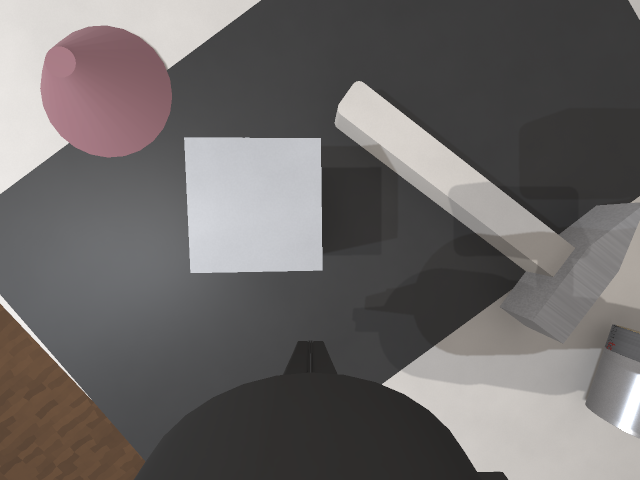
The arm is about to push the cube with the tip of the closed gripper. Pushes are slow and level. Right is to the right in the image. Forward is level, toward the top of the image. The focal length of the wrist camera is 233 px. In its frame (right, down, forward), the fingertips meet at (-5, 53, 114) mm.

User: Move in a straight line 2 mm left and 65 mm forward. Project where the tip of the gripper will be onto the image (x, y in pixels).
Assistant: (305, 214)

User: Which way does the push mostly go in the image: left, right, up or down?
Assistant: up

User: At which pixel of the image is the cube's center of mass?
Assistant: (267, 210)

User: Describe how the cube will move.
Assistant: It slides, and turns counterclockwise by about 25° (seen from above).

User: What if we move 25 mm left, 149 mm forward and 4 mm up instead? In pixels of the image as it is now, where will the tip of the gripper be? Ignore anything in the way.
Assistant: (250, 15)

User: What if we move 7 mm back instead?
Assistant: (310, 361)
